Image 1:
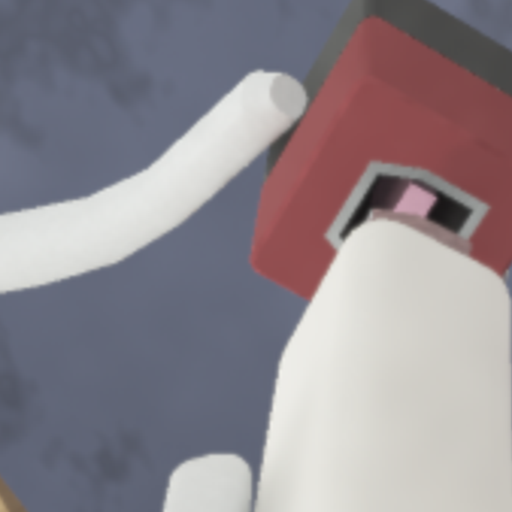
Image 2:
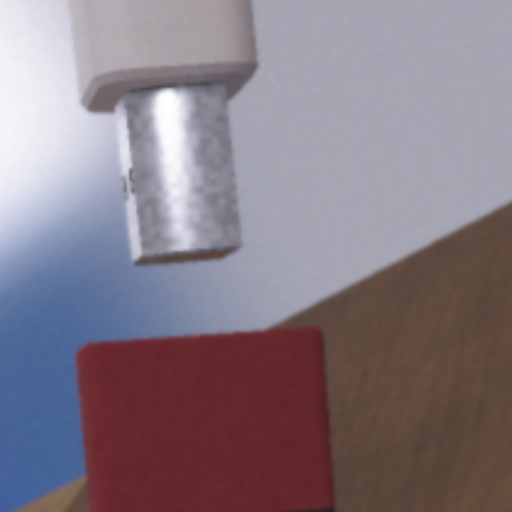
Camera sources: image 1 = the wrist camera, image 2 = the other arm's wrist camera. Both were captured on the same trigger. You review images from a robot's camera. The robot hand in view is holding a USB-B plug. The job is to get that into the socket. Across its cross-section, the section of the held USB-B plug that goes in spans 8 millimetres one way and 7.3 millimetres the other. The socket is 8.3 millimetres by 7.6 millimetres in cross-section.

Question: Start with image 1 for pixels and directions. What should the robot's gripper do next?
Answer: Turn the USB-B plug 3 deg clockwise, as seen from its tail end. Then guide it straight in.
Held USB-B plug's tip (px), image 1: [400, 262]
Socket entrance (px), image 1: [401, 229]
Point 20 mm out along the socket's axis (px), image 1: [396, 352]
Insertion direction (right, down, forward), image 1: [-0.02, -0.58, 0.81]
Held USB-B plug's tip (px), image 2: [185, 258]
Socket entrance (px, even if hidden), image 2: [192, 338]
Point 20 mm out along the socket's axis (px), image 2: [170, 63]
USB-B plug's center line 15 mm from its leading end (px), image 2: [162, 52]
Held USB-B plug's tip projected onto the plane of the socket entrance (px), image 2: [192, 338]
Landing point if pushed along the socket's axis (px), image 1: [401, 229]
